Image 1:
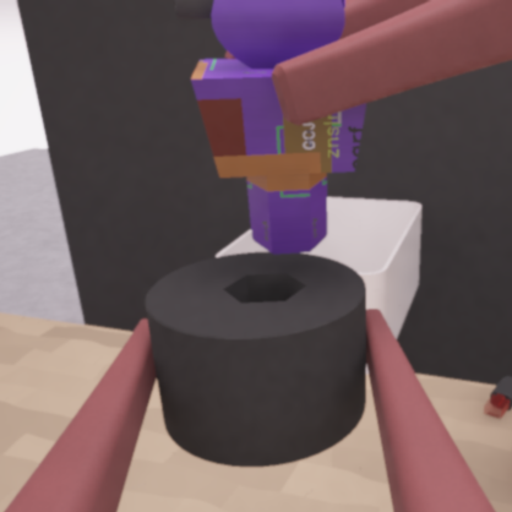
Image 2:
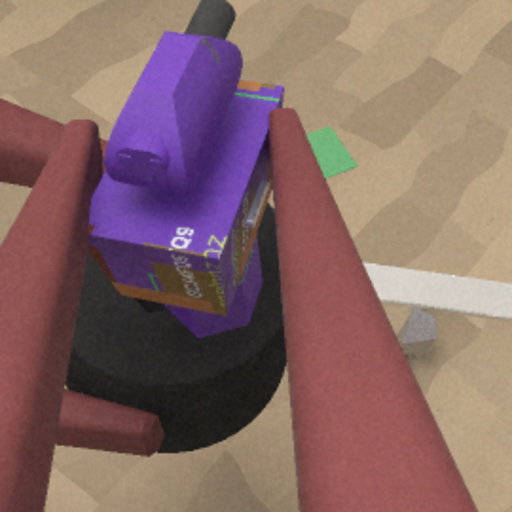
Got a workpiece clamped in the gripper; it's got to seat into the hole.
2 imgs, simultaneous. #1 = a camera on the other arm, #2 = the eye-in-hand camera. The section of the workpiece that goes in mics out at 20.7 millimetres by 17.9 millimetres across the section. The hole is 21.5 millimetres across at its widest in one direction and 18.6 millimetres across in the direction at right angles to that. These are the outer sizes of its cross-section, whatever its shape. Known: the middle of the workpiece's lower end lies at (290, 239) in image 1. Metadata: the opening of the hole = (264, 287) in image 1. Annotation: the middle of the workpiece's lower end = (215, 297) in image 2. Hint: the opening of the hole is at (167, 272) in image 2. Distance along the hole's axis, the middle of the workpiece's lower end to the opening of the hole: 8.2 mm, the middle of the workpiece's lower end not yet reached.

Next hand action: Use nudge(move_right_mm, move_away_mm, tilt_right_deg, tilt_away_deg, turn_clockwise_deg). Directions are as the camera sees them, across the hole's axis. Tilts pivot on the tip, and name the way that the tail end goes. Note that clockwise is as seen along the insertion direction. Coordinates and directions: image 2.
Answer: nudge(-9.9, 11.8, 6, -3, 3)
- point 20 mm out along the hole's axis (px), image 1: (259, 212)
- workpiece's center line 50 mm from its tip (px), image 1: (279, 43)
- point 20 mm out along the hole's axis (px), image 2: (164, 219)
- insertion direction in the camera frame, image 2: [-0.09, 0.68, 0.73]
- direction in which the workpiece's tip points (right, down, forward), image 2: [0.03, 0.71, 0.71]
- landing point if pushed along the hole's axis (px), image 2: (214, 316)
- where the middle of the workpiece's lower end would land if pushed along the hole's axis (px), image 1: (291, 267)
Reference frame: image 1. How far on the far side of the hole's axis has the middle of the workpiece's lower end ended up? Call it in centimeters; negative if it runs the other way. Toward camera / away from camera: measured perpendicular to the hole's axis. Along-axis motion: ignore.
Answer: 1.35
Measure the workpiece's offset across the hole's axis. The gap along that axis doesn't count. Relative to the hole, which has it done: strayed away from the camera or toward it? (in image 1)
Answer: away
